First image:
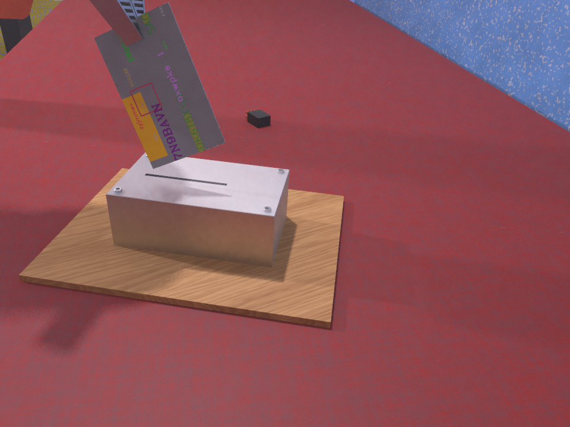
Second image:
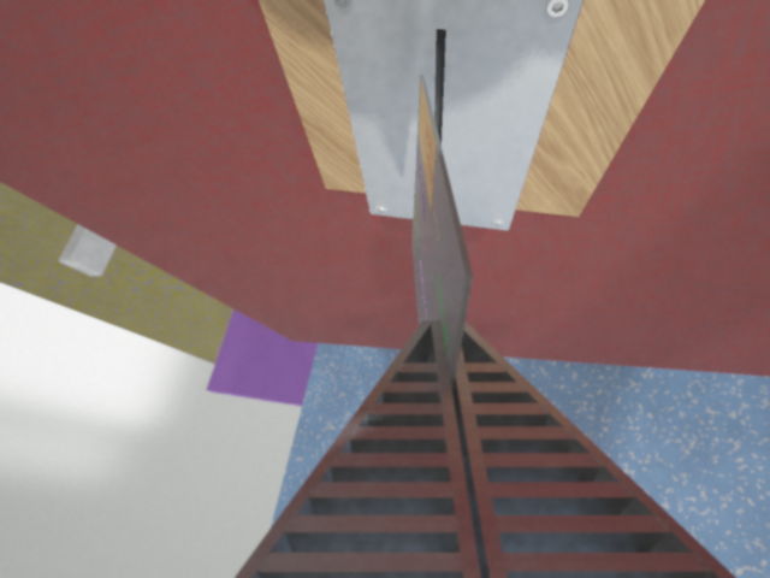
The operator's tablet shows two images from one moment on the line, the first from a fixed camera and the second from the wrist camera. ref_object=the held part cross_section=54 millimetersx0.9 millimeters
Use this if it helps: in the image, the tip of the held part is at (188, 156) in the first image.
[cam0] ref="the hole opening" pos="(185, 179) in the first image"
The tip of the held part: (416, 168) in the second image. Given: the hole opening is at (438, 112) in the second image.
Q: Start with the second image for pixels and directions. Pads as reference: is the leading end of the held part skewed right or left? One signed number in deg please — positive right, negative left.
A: 0.0
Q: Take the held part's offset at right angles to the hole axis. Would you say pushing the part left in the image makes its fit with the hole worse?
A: Yes
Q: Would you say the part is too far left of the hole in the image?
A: Yes
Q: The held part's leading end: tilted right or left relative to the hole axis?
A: Left
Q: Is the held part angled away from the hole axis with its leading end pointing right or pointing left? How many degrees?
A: Left, 8.7 deg
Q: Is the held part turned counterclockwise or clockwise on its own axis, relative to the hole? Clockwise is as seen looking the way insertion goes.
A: Clockwise
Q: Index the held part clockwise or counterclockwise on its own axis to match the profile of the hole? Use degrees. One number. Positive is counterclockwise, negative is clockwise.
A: 2.7
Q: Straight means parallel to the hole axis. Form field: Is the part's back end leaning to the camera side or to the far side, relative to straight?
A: The back end leans 28.1° to the camera side.
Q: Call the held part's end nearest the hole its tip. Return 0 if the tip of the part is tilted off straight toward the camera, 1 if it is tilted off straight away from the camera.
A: 1
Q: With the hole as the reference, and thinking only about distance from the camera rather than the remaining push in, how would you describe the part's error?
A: Further from the camera than the target
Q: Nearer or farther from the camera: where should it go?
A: nearer
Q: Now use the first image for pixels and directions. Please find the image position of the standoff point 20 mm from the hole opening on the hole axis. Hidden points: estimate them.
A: (184, 151)
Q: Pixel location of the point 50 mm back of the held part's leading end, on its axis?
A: (155, 79)
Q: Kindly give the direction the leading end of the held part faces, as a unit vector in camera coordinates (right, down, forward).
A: [0.35, 0.90, 0.24]
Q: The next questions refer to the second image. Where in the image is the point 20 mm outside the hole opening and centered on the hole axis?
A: (428, 163)
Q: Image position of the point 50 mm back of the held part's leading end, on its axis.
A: (429, 268)
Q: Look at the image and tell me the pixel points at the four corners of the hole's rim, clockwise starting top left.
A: (436, 28), (446, 29), (440, 169), (433, 169)
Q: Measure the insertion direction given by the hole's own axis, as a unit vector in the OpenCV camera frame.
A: [0.19, -0.91, 0.37]
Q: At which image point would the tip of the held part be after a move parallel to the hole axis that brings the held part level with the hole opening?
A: (426, 120)
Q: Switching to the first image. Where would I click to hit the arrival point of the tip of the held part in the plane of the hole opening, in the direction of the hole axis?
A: (189, 183)
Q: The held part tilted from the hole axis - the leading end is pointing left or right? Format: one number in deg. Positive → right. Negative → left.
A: 20.0
